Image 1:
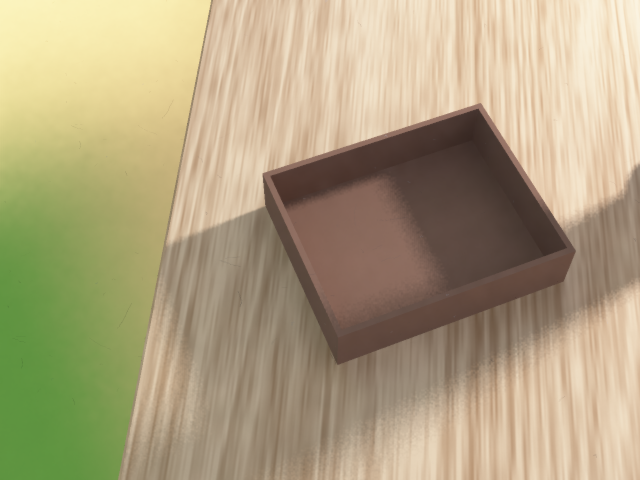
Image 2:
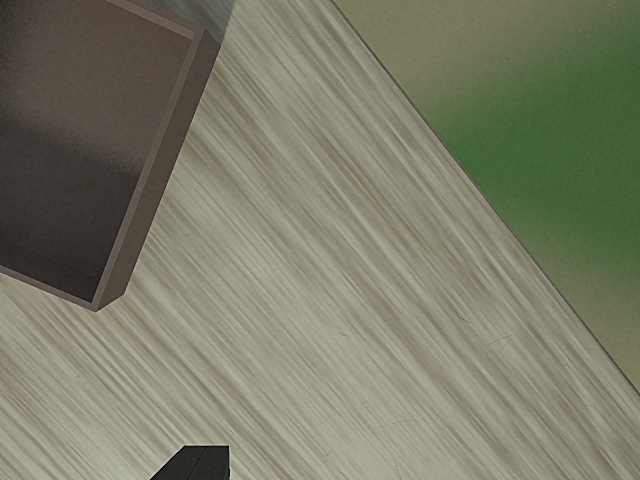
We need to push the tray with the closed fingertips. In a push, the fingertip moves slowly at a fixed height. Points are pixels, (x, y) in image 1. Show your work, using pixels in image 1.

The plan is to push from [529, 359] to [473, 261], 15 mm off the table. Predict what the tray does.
Center of mass: [412, 233]
Looking along the push, its line passes 27 mm right of the center of mass.
Pushing on the right turns it counterclockwise.
Answer: It slides, and turns counterclockwise by about 10° (seen from above).
